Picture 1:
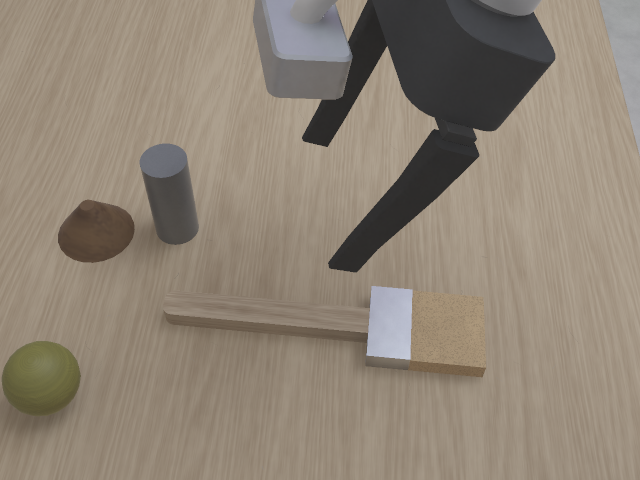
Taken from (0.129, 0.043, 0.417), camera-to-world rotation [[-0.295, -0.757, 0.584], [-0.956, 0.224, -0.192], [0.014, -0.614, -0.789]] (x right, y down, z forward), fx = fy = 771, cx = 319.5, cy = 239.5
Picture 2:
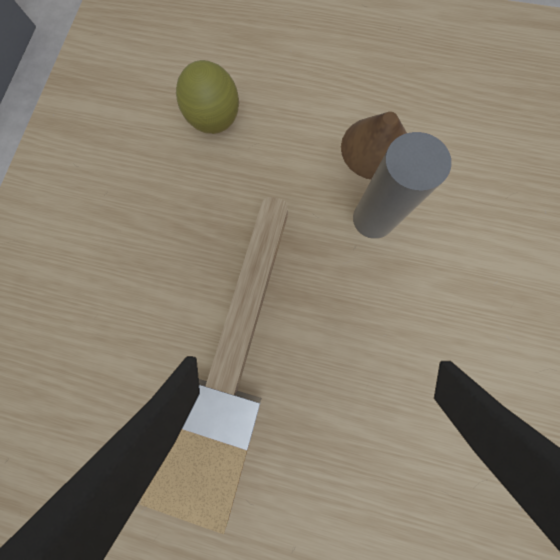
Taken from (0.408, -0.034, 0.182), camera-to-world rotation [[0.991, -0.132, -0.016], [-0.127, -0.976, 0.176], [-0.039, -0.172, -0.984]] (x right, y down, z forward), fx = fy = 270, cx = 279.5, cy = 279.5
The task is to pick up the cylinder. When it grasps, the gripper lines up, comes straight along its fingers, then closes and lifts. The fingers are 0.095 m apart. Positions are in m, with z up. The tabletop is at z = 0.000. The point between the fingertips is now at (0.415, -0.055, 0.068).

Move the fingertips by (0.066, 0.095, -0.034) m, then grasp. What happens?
It's held firmly, and lifts cleanly.

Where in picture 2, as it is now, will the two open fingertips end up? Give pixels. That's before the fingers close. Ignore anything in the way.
(316, 185) and (482, 183)
